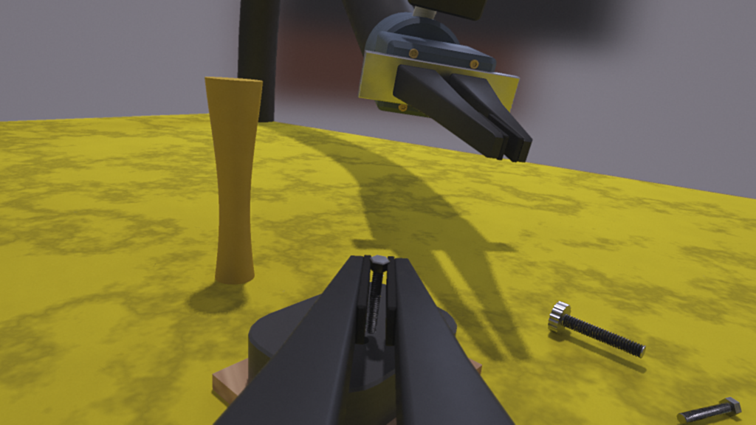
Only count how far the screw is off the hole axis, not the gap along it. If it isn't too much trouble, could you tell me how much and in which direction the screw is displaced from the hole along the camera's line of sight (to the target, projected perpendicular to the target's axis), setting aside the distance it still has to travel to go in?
2 mm away from the camera
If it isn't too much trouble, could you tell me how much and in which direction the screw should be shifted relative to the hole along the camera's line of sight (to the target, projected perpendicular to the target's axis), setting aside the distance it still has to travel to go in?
2 mm toward the camera
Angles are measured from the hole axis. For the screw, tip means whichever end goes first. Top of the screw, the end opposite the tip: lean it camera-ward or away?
Away
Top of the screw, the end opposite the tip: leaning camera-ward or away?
Camera-ward
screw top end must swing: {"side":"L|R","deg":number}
{"side":"L","deg":2.0}
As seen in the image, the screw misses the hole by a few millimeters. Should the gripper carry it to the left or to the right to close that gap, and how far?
To the left, 2 mm
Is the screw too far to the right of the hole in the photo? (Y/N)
Y
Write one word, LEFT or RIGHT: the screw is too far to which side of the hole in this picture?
RIGHT
